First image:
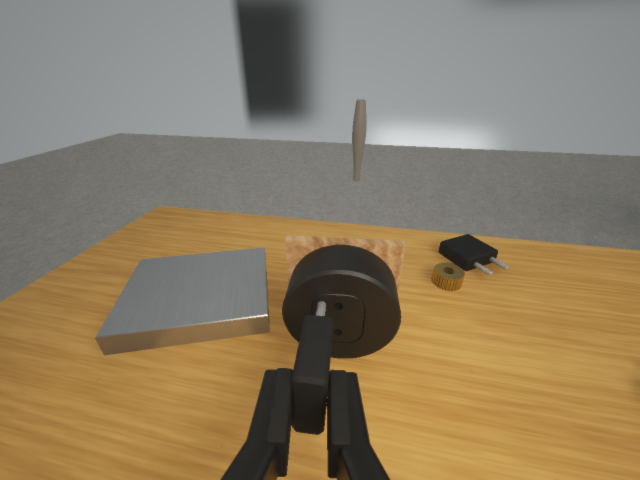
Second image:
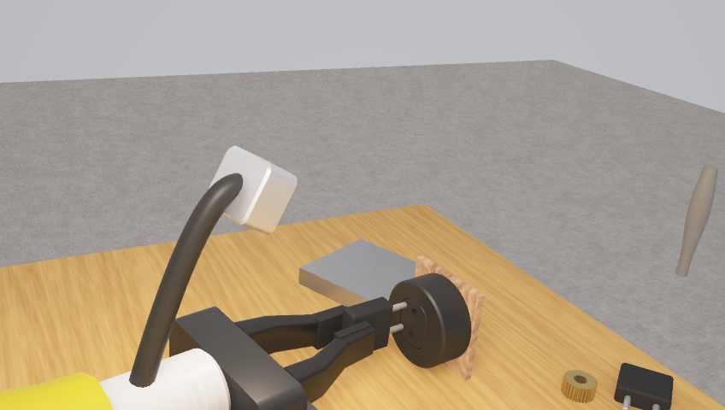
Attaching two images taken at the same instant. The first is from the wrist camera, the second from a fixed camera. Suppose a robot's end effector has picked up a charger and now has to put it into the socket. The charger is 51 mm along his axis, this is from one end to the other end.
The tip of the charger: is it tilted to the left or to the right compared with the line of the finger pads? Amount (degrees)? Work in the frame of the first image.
6° right
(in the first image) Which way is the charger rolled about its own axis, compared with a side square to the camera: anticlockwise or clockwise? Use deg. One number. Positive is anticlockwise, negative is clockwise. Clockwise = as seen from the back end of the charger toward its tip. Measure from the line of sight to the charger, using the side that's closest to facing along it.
4
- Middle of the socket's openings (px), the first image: (337,319)
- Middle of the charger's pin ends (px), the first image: (321,317)
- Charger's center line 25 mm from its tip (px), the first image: (315,355)
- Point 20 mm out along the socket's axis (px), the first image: (335,349)
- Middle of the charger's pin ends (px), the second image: (403,315)
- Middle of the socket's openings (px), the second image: (412,323)
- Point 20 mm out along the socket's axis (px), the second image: (390,330)
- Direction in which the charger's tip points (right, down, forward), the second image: [0.82, -0.17, 0.56]
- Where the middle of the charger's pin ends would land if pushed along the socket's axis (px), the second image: (405,315)
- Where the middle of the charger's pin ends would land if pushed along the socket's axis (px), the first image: (321,315)
